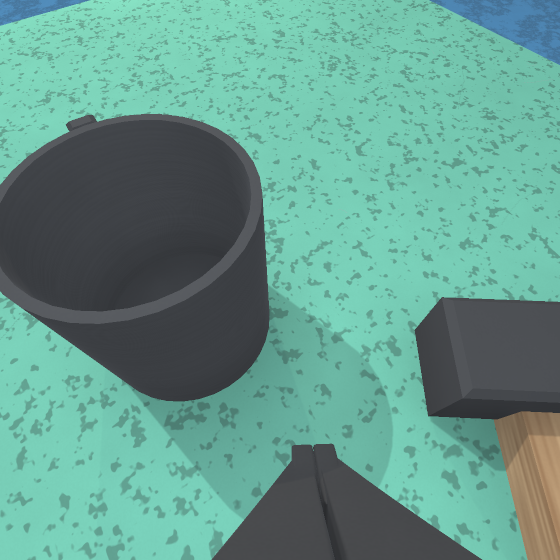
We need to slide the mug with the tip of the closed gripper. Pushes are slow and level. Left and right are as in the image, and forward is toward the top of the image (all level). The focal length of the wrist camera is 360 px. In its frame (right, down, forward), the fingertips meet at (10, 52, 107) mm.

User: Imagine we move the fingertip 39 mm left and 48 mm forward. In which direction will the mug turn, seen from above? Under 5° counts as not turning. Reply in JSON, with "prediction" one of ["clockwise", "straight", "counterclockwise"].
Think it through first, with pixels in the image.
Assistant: The push goes from (312, 455) to (198, 308).
In the image, it goes mostly up.
The center of mass is at (165, 273). Projected to the push's height, it's at (152, 248).
The push's line passes through the center of mass.
Pushing up, through the center of mass, slides it with almost no turn.
Answer: {"prediction": "straight"}

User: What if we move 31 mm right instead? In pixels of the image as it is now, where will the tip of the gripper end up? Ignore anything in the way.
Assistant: (417, 455)

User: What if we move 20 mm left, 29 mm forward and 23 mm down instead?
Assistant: (253, 378)

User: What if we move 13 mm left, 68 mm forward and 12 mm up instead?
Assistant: (271, 243)

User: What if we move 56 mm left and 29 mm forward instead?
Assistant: (142, 360)
